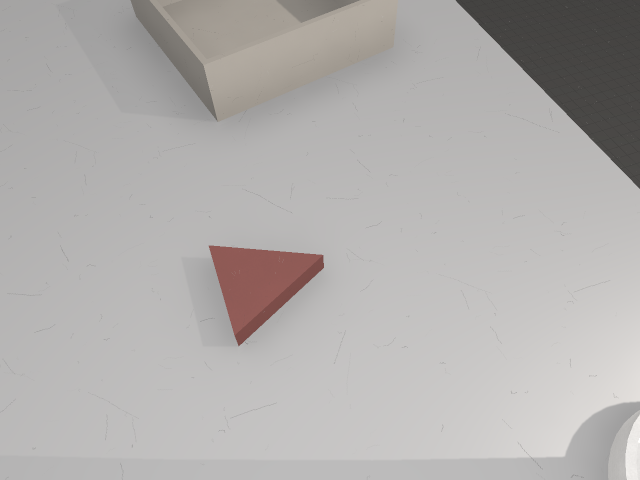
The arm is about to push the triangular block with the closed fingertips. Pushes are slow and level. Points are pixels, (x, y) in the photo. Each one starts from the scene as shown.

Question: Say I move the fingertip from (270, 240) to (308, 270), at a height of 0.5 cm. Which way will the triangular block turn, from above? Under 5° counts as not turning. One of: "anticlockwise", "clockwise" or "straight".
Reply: clockwise

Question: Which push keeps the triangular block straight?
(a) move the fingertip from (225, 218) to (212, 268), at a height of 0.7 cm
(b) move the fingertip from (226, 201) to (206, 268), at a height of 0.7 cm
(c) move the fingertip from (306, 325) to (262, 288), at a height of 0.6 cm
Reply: (c)

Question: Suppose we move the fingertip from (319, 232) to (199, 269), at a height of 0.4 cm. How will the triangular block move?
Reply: It slides, and turns counterclockwise by about 20° (seen from above).

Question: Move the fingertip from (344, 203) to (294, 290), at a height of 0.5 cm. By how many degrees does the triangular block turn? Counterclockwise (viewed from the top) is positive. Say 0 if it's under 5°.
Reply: -38

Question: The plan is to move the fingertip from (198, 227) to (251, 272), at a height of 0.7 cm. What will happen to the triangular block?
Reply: It slides, and turns counterclockwise by about 25° (seen from above).

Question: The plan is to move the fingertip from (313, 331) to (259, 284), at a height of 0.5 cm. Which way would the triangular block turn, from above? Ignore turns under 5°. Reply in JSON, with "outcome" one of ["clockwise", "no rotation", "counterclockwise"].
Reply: {"outcome": "no rotation"}

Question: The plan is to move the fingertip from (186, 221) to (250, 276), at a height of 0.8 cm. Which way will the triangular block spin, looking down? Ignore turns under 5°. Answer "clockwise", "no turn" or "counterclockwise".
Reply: counterclockwise

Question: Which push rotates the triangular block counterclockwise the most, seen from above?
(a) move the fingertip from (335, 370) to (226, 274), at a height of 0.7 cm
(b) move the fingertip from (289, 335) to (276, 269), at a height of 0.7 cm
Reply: (b)

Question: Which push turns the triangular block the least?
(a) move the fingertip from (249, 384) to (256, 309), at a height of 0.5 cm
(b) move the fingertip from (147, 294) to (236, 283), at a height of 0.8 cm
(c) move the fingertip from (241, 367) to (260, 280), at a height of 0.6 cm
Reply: (b)
